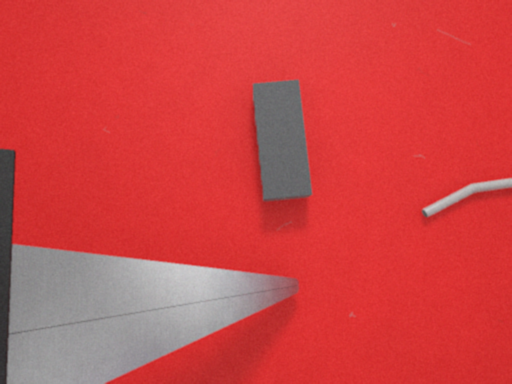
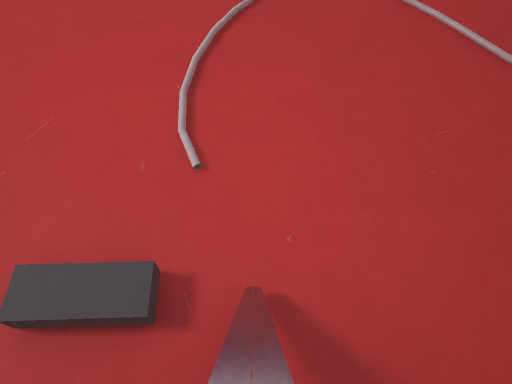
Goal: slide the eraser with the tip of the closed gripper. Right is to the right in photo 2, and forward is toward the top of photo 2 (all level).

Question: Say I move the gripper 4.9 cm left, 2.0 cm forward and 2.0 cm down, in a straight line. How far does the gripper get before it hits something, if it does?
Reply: About 1.5 cm

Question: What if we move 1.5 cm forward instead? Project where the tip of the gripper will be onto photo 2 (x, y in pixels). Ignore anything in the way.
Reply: [253, 257]

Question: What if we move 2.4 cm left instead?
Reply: [200, 289]
